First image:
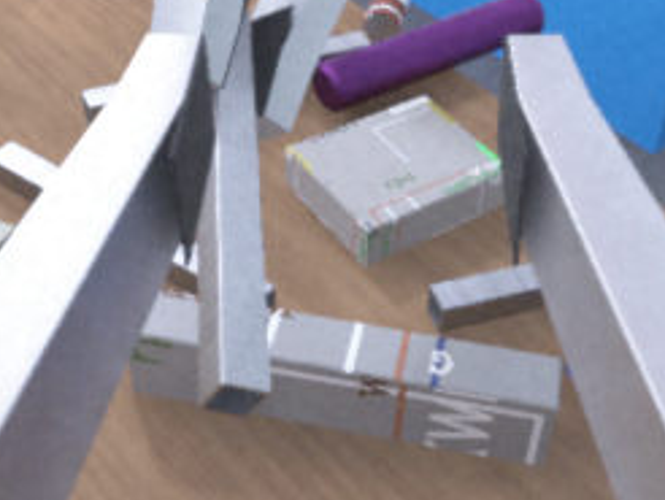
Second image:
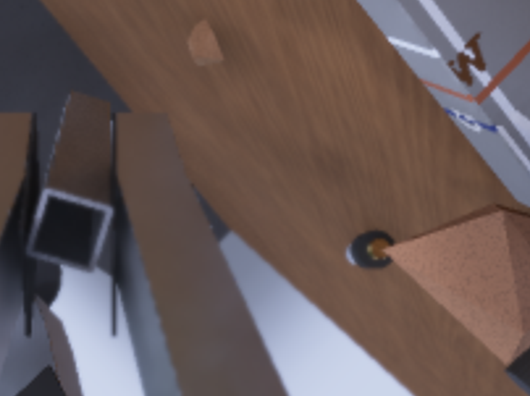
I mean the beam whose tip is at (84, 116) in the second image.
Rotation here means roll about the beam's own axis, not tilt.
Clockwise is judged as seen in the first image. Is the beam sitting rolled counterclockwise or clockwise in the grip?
counterclockwise
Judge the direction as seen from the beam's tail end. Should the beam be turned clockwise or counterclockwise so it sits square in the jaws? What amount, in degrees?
counterclockwise, 17 deg
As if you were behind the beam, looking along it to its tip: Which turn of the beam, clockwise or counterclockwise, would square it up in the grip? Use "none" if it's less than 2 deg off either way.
counterclockwise
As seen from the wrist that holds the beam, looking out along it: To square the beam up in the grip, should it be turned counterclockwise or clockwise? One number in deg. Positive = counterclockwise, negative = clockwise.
+17
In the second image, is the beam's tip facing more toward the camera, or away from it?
away
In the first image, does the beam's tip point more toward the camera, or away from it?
toward
